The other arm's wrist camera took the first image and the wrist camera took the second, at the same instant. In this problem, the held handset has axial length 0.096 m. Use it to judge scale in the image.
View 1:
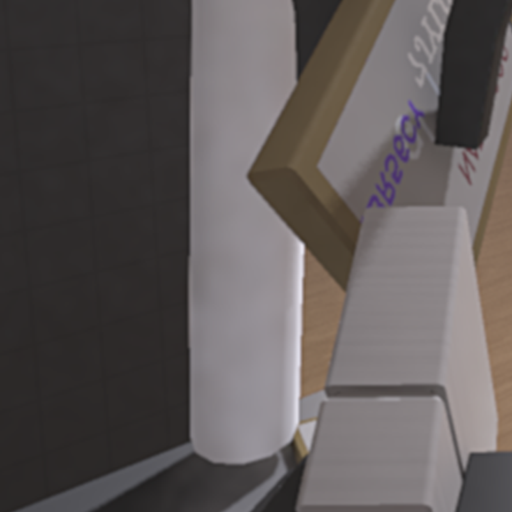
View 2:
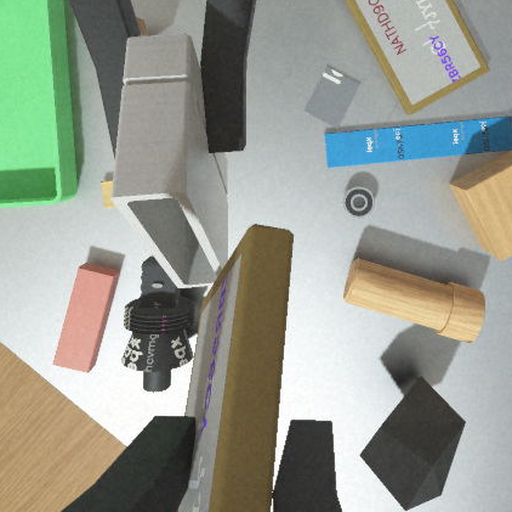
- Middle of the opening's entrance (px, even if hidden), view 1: [440, 330]
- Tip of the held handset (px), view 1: [357, 284]
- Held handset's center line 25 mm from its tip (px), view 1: [398, 175]
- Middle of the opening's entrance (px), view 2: [181, 249]
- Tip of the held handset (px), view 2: [241, 269]
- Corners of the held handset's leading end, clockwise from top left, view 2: [254, 223], [289, 229], [232, 301], [206, 298]
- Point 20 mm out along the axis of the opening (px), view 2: [178, 331]
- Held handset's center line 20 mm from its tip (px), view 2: [230, 356]
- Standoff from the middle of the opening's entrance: 7.4 mm
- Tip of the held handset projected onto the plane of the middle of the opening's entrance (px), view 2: [241, 240]
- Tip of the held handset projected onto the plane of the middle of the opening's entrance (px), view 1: [349, 322]
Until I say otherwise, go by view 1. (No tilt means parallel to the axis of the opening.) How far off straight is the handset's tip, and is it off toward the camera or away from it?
3°, away from the camera
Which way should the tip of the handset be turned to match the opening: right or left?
Right
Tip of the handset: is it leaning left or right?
Left.
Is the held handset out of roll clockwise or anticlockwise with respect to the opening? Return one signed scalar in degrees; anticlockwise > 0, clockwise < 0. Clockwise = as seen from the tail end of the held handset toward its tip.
-19
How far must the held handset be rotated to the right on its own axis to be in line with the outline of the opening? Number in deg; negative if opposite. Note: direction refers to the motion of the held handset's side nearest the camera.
19
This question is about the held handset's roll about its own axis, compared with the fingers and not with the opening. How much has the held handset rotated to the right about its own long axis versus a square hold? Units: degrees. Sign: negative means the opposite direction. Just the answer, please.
-22
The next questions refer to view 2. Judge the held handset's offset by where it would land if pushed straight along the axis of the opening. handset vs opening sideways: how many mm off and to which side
14.4 mm, right
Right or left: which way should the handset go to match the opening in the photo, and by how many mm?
Left, 14.4 mm
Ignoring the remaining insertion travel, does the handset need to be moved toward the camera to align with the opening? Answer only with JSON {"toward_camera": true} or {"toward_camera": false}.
{"toward_camera": false}
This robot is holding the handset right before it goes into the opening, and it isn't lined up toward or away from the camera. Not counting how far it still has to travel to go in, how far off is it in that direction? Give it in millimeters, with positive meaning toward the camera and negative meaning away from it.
+5.0 mm
